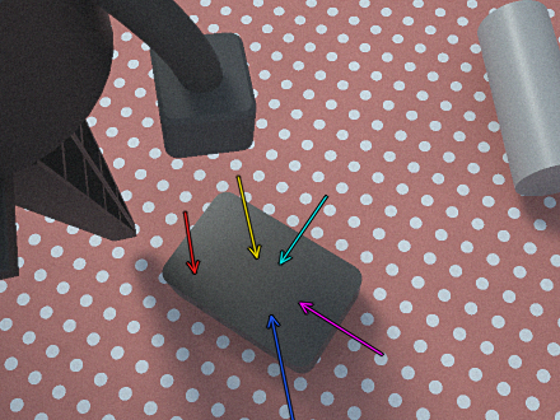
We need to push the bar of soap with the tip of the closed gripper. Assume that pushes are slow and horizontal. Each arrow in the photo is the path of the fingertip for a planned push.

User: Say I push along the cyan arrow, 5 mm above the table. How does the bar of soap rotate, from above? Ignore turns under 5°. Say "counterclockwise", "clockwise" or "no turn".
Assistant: no turn
